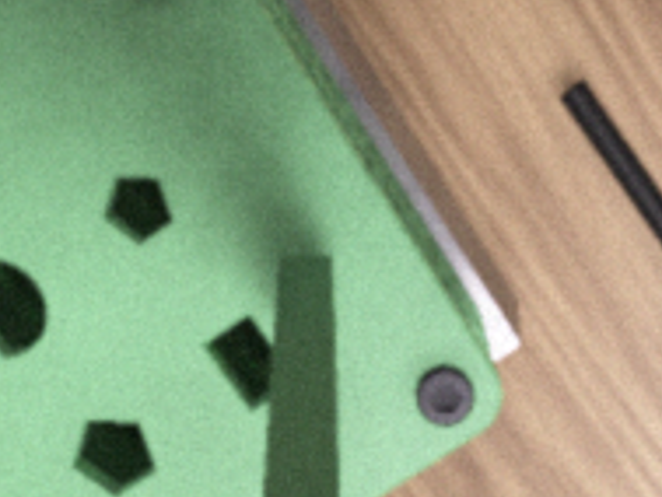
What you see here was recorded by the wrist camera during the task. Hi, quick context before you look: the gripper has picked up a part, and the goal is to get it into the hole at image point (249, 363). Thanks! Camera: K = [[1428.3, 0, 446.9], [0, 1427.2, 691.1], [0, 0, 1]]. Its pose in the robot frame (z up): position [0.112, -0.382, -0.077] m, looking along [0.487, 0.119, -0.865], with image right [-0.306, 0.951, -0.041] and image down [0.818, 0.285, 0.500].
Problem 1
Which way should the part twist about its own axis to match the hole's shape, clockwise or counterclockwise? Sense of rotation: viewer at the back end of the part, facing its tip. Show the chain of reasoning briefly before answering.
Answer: Across its tip, its midline runs from (286, 292) to (329, 291)
Matched to the hole, that would run from (290, 303) to (325, 280)
So it's rolled about 33° clockwise
Final answer: Counterclockwise
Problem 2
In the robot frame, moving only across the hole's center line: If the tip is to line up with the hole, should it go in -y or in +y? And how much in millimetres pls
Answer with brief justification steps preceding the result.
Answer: Move right ≈ -6.0 mm, along [-0.30, 0.95, -0.08]
Move down in the image ≈ 7.0 mm, along [0.95, 0.31, 0.05]
y: -6.0 × 0.95 + 7.0 × 0.31 = -3.5 mm
Final answer: -y, 3.5 mm
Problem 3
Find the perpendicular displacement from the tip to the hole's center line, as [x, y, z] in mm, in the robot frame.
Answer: [8.5, -3.6, 0.8]
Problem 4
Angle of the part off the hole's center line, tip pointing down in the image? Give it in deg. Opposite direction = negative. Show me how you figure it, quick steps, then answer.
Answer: Tip at (307, 292)
30 mm back along its center line: (305, 432)
If it were straight, that would be at (288, 372)
The difference has a component of 62.0 px down in the image
At about 12.58 px/mm, that's 62.0 / 12.58 = 4.9 mm
Its back end leans asin(4.9 / 30) = 9° that way, so its tip points up in the image
Final answer: -9
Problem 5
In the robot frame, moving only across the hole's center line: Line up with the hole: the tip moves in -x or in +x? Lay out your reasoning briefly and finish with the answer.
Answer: Move right ≈ -6.0 mm, along [-0.30, 0.95, -0.08]
Move down in the image ≈ 7.0 mm, along [0.95, 0.31, 0.05]
x: -6.0 × -0.3 + 7.0 × 0.95 = 8.4 mm
Final answer: +x
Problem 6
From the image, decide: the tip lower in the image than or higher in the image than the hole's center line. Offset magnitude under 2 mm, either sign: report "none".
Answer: Higher
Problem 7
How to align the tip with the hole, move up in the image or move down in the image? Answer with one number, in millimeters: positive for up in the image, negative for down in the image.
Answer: -7.0
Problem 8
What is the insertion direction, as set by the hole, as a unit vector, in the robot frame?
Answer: [0.07, -0.06, -1.00]
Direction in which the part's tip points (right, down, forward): [-0.07, -0.59, 0.80]
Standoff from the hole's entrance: 0.7 mm
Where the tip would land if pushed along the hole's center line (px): (308, 290)
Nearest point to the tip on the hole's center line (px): (249, 365)
